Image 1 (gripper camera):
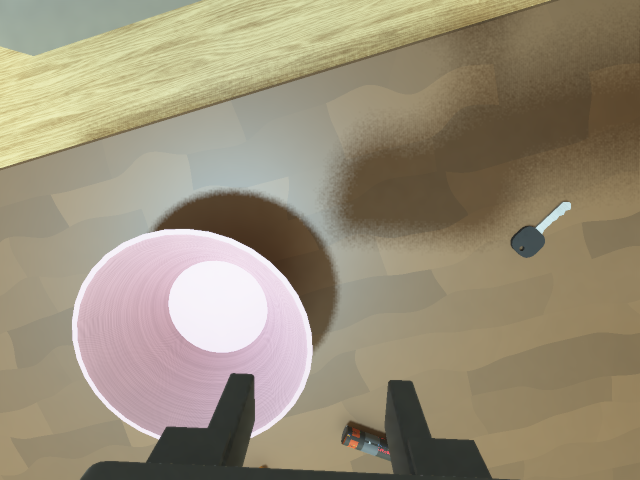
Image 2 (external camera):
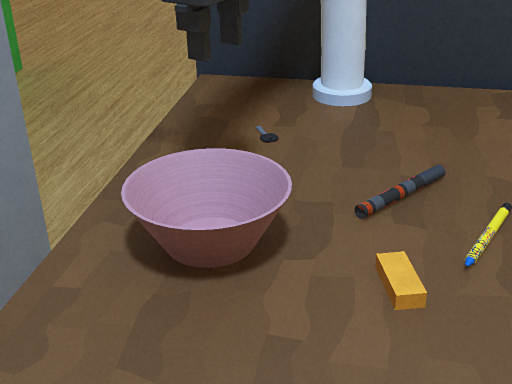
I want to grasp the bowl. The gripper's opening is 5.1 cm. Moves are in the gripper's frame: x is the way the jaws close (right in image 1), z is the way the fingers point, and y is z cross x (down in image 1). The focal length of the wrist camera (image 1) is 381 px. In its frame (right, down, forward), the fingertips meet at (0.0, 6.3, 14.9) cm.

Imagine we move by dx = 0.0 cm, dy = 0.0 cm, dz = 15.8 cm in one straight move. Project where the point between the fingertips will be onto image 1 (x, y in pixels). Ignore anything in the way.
(325, 269)

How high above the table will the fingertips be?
1.1 cm

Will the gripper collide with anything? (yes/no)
yes

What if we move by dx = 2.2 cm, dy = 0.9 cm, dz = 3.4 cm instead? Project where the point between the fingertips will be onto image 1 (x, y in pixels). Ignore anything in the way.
(367, 373)

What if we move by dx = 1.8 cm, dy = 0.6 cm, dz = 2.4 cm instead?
(361, 378)

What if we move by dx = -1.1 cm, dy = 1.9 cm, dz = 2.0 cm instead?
(296, 406)
